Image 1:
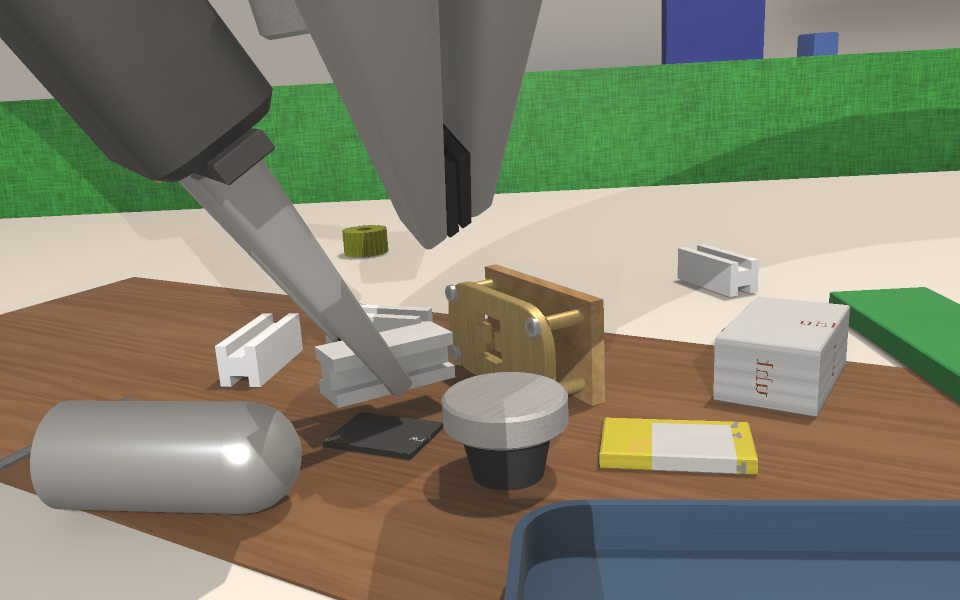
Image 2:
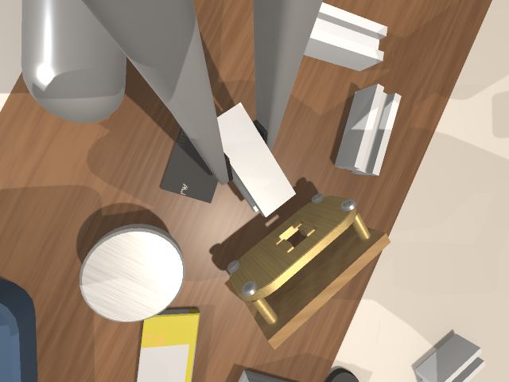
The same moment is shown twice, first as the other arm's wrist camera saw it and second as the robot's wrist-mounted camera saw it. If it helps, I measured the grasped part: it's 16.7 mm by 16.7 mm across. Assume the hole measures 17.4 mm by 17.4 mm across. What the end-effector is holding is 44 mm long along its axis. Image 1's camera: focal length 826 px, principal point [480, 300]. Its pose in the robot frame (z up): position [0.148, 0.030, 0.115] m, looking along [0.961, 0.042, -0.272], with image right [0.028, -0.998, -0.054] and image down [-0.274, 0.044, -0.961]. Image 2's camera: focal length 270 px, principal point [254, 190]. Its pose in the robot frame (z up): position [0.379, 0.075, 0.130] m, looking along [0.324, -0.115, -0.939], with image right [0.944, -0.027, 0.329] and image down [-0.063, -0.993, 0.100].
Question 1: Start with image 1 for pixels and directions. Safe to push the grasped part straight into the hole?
Yes. It's lined up and straight, so push it straight in.
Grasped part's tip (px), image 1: [442, 348]
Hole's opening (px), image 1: [488, 338]
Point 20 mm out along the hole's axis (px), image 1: [440, 349]
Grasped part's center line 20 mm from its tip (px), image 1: [391, 361]
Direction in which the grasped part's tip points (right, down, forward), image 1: [0.86, -0.18, 0.48]
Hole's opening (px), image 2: [294, 235]
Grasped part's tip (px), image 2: [273, 202]
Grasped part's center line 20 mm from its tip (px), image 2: [249, 165]
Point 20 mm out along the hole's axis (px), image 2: [272, 201]
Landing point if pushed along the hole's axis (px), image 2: [294, 235]
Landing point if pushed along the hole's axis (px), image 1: [488, 337]
